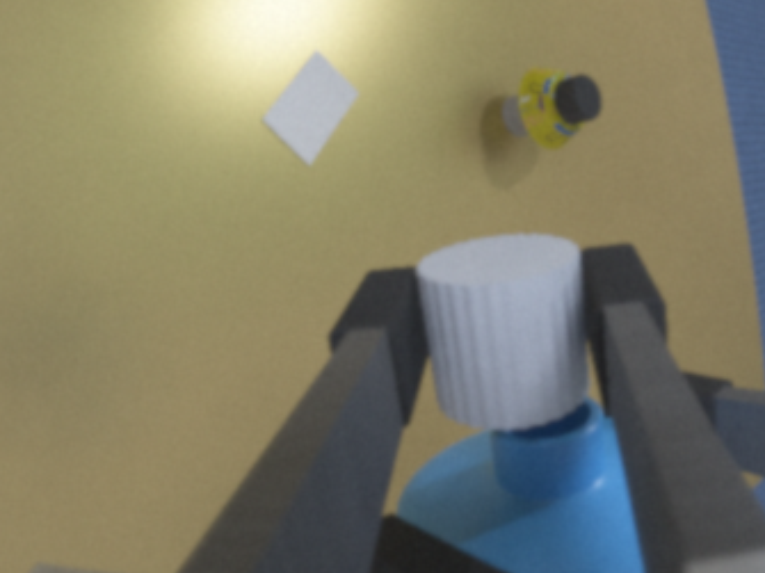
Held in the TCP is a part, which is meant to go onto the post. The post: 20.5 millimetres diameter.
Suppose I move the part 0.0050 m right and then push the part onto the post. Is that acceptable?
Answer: Yes. It's already straight, so go ahead.
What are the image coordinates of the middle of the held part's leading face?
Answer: (513, 391)
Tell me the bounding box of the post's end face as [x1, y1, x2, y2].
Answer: [490, 389, 599, 443]
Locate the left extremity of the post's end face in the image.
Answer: (489, 421)
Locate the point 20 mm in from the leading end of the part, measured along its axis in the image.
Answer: (500, 284)
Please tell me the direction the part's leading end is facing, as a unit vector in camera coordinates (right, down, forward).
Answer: [0.13, 0.97, 0.19]
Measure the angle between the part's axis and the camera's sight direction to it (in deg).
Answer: 63 degrees
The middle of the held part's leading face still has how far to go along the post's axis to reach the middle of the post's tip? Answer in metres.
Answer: 0.0054 m
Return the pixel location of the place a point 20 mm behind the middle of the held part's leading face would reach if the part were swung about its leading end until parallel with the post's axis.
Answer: (500, 284)
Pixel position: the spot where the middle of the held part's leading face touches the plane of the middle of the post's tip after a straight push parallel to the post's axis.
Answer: (516, 417)
